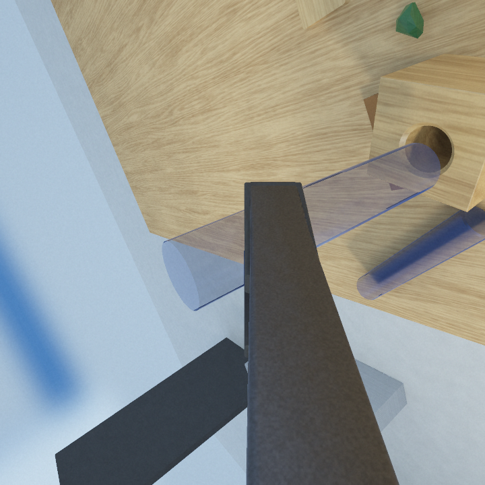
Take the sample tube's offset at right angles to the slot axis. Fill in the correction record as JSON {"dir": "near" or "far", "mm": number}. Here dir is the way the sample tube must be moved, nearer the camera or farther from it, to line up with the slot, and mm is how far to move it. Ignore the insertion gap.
{"dir": "far", "mm": 3.1}

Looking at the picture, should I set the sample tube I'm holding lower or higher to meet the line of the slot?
higher

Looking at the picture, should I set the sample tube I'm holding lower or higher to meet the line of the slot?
higher

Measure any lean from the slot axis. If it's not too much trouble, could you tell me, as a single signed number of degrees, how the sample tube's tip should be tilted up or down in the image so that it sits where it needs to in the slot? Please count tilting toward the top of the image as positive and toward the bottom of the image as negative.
+4°

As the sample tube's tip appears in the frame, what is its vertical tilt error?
Tip tilted down

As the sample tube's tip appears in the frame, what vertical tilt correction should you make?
Tip tilted up
